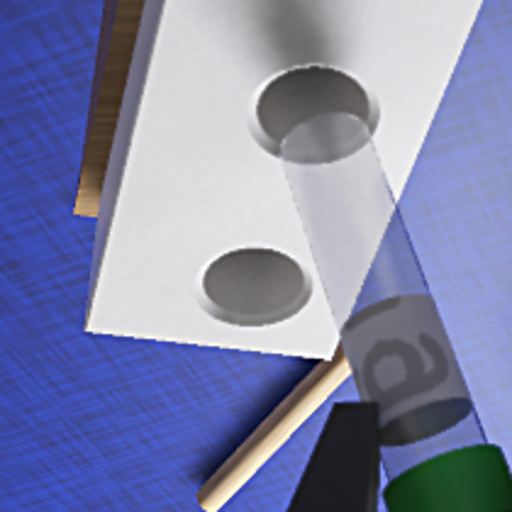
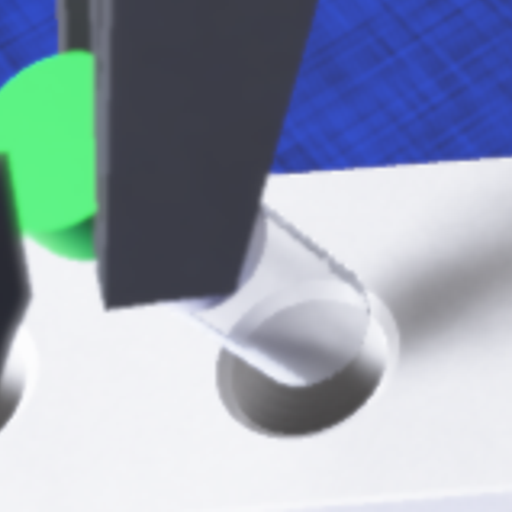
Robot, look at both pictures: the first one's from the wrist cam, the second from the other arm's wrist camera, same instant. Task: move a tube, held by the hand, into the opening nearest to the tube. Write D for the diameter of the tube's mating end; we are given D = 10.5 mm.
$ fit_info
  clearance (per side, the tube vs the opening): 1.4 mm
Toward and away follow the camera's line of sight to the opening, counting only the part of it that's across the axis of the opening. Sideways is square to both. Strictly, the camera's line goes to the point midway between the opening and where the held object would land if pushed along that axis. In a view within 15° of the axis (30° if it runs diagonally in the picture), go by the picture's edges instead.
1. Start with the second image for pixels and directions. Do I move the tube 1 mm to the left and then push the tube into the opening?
No. Swing the tube's rear end 16 deg to the right and 14 deg further from the camera, pivoting on its tip. Then make that move, and slide it straight in.
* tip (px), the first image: [322, 137]
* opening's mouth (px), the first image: [313, 116]
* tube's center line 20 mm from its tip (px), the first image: [376, 290]
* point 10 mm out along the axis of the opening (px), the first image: [316, 175]
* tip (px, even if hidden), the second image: [314, 324]
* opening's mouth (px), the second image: [307, 357]
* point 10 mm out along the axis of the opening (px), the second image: [286, 288]
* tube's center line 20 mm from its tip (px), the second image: [219, 257]
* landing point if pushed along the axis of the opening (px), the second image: [324, 360]
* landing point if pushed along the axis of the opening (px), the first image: [320, 107]
